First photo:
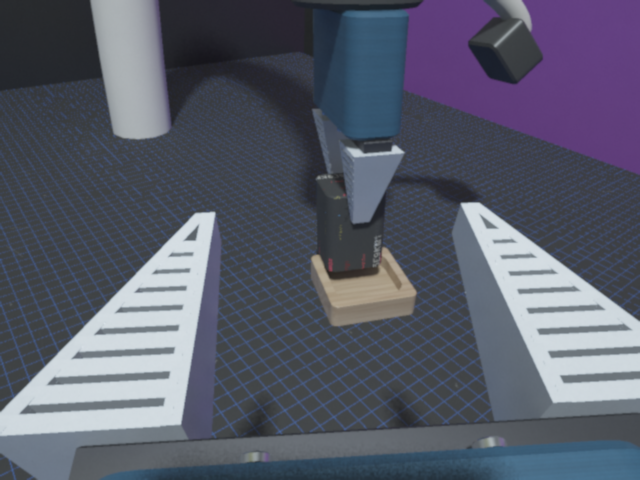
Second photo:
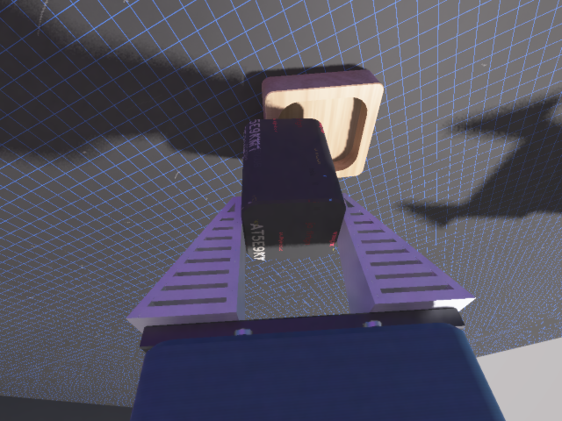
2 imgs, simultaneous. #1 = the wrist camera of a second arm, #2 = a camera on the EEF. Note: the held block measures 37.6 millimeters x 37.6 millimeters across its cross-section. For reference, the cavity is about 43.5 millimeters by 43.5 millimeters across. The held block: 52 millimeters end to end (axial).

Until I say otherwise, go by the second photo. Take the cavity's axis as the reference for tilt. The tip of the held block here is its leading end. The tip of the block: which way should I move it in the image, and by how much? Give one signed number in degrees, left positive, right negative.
4°
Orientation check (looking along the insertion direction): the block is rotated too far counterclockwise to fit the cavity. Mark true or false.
False
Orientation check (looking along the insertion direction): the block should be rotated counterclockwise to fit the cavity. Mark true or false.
True
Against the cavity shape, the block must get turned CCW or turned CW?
CCW
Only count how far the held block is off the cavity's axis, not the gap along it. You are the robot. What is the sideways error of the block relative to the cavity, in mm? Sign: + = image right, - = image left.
-19.7 mm
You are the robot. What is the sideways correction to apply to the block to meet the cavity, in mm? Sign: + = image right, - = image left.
+19.7 mm
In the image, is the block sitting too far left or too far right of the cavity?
Left
